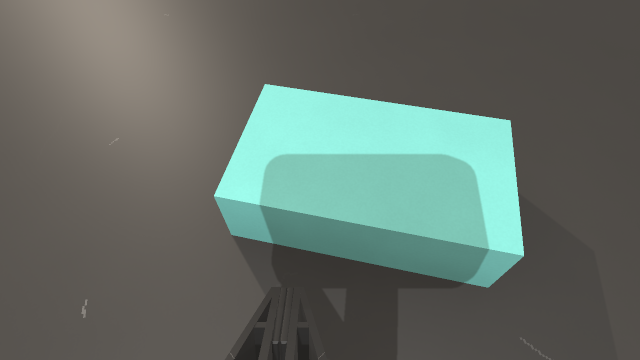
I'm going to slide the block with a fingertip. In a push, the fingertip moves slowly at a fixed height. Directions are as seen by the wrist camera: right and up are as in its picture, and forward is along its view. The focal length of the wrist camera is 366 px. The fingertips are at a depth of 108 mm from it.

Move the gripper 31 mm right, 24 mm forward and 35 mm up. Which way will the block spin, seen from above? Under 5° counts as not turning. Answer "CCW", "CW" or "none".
CCW

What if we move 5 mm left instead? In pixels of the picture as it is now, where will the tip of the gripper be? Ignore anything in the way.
[270, 307]

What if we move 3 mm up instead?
[288, 296]

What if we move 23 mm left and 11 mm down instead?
[210, 344]
